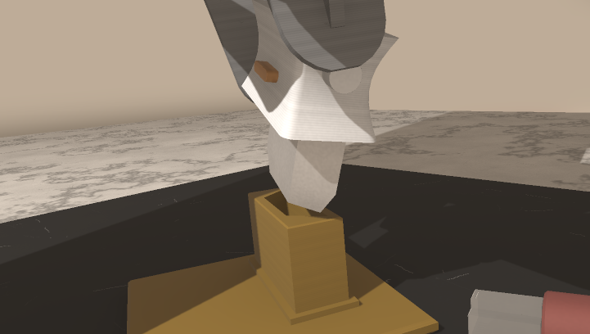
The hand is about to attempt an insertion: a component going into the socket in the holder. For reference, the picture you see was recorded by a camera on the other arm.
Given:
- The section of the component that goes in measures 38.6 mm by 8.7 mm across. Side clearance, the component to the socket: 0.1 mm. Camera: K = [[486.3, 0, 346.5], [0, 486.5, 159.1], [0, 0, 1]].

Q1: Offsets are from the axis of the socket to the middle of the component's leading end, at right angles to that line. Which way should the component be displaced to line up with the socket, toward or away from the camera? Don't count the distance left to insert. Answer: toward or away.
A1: away
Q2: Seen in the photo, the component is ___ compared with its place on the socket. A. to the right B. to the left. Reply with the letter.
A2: A
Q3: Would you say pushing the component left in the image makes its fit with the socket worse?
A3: No
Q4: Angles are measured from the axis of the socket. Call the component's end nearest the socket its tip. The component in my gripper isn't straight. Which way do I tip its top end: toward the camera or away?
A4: Away from the camera.
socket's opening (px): (289, 203)
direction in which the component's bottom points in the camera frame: [-0.18, 0.92, 0.35]
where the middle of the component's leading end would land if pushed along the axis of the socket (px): (292, 210)
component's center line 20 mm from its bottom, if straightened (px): (283, 112)
